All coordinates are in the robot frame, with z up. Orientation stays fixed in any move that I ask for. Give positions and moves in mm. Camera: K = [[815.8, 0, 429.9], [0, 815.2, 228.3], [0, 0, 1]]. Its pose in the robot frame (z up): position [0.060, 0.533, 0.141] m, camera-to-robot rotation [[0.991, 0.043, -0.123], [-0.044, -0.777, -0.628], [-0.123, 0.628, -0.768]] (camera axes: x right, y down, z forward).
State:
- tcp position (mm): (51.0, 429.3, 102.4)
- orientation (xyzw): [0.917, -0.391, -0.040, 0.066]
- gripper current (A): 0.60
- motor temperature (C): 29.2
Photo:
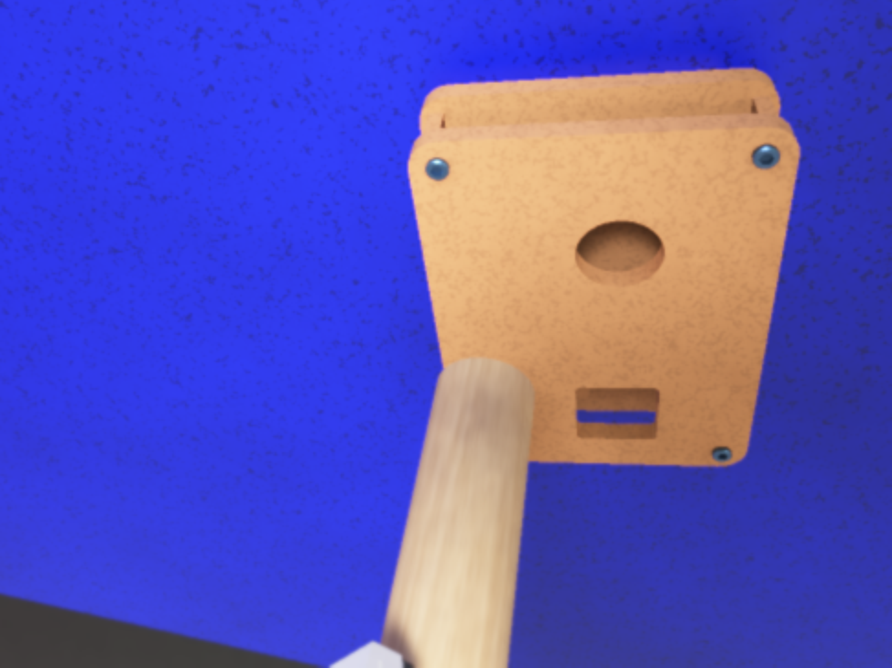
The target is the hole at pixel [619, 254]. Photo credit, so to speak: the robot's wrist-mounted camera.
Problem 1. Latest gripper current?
0.60 A
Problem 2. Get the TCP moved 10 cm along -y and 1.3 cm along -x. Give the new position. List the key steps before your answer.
Now at (51.0, 429.3, 102.4)
Move by (-13.0, -100.0, 0.0)
x: 51.0 - 13.0 = 38.0
y: 429.3 - 100.0 = 329.3
z: 102.4 + 0.0 = 102.4
So: (38.0, 329.3, 102.4)
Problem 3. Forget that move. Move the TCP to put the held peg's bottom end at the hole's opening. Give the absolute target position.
(73.9, 430.1, 68.0)
